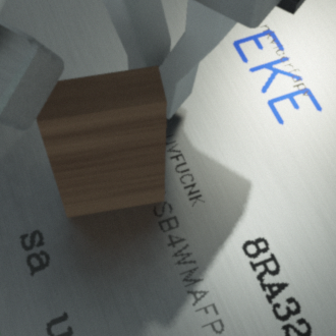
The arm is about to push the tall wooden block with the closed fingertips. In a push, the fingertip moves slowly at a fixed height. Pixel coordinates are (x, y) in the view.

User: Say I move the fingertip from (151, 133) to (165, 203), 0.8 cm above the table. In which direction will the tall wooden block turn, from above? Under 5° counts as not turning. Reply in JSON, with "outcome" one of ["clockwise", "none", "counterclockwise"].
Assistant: {"outcome": "clockwise"}
